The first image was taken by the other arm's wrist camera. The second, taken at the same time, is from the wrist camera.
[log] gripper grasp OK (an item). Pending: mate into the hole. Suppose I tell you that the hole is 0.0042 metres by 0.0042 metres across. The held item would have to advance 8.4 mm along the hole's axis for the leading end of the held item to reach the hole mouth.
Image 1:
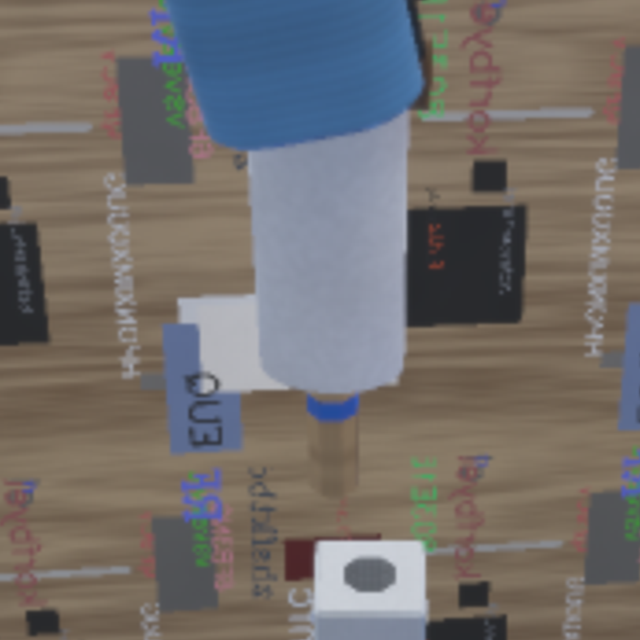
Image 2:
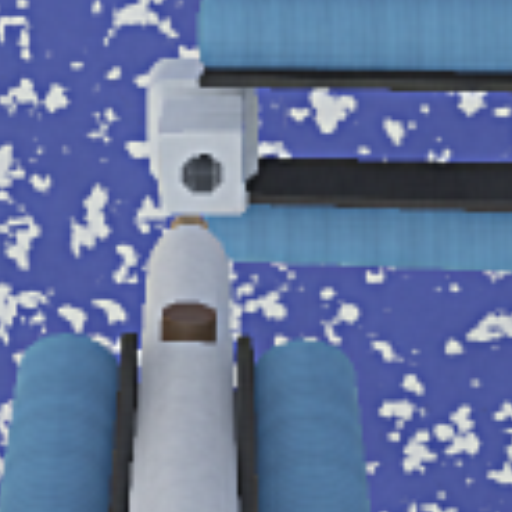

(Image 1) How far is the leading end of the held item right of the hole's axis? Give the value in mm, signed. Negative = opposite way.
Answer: -2.7
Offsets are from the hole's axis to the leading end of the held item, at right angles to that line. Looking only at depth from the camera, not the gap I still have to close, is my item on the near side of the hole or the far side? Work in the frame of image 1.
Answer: It's on the far side.
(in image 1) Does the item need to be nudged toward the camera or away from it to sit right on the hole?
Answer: Toward it
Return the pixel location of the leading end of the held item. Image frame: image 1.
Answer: (334, 483)
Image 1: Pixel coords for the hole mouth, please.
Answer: (369, 574)
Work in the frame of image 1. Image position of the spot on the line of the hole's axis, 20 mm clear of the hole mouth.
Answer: (369, 369)
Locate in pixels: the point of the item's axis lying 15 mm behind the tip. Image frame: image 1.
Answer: (331, 319)
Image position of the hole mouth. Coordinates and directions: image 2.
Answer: (202, 174)
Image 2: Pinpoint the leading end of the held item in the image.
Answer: (189, 230)
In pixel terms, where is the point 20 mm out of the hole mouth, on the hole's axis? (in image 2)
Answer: (200, 249)
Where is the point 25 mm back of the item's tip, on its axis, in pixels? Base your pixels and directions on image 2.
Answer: (186, 342)
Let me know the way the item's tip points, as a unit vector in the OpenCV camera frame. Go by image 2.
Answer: [0.04, -0.33, 0.94]
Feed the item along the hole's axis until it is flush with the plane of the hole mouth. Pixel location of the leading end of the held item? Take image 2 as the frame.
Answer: (190, 200)
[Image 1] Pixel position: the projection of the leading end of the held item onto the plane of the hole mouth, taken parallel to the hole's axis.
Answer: (336, 563)
